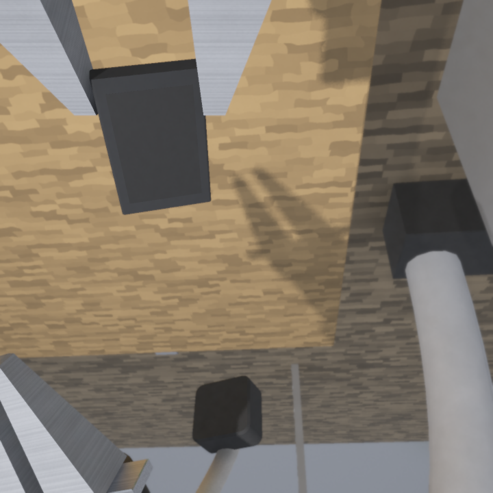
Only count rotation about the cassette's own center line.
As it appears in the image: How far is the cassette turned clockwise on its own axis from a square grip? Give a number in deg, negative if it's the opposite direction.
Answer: -14
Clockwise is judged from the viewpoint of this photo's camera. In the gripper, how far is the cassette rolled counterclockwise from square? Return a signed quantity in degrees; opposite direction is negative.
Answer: 14
